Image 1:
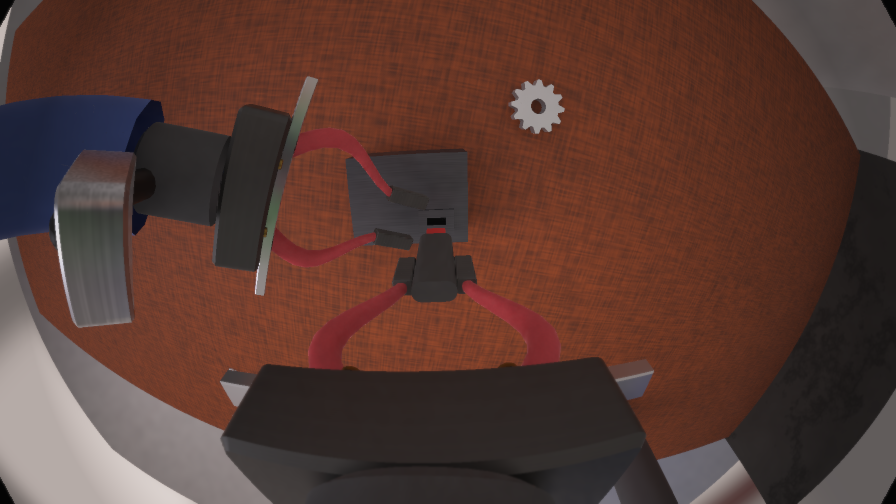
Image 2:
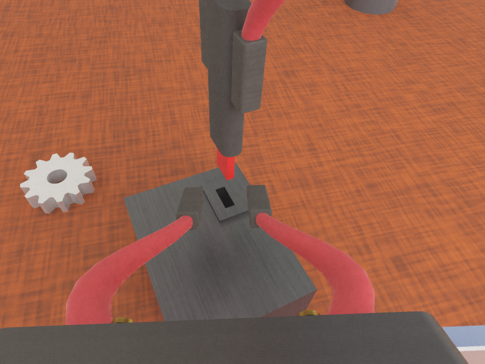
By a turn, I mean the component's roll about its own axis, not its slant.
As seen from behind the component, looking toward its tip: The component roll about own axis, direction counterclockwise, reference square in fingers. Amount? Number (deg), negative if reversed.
0
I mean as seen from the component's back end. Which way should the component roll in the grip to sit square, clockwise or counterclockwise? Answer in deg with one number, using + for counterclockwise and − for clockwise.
0
